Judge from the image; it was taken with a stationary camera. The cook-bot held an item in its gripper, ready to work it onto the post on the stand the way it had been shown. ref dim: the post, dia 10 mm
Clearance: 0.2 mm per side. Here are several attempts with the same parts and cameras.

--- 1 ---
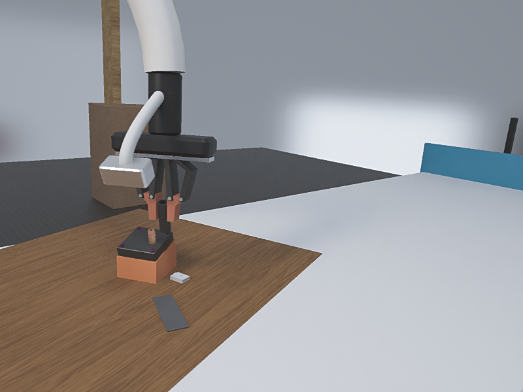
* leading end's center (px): (165, 230)

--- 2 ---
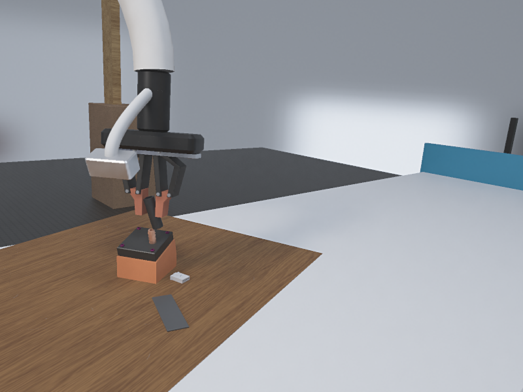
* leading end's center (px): (158, 227)

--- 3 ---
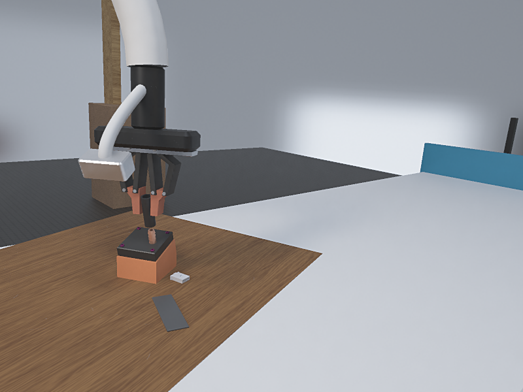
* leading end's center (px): (150, 225)

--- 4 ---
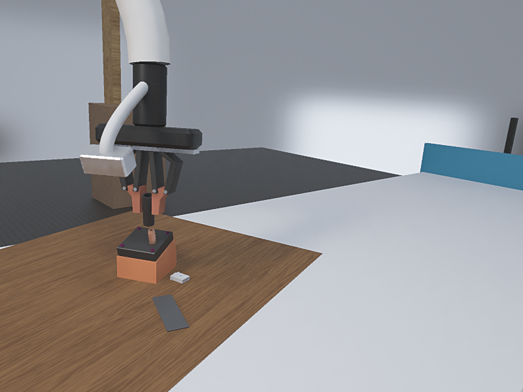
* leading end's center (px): (148, 223)

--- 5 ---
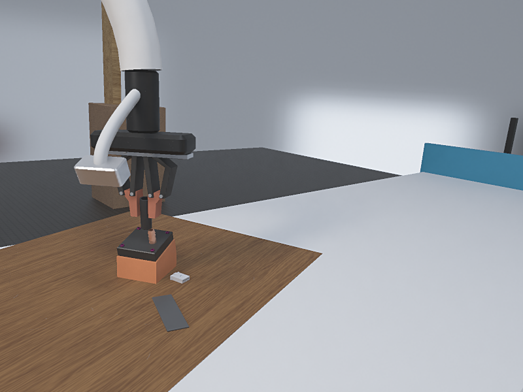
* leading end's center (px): (146, 227)

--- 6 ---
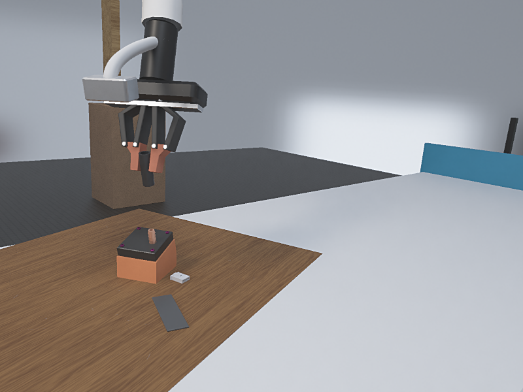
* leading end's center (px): (148, 184)
